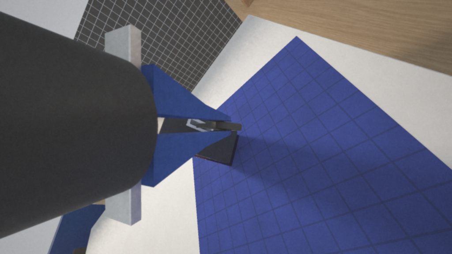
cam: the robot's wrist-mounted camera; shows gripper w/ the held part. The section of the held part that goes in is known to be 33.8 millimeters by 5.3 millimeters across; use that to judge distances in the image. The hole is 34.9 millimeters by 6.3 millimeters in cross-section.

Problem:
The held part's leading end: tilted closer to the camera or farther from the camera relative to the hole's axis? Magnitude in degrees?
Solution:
Farther, 2 deg
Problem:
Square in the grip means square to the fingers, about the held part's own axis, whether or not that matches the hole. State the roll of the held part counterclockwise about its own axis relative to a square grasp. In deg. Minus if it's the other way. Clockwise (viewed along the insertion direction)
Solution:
-4
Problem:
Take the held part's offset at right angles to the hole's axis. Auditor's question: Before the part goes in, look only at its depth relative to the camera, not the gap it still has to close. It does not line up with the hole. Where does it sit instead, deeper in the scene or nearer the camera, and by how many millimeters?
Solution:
Deeper in the scene, 3 mm
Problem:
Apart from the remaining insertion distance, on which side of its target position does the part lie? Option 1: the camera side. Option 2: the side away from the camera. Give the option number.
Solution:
2
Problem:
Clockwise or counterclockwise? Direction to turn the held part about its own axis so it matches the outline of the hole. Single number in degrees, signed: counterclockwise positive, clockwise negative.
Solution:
-16
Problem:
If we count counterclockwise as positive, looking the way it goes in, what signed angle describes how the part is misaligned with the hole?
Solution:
16°
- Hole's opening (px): (201, 126)
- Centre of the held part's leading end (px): (206, 126)
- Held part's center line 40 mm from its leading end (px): (226, 126)
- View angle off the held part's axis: 33 deg
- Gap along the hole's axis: 8 mm
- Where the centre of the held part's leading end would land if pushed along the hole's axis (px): (203, 126)
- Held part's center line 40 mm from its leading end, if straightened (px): (227, 126)
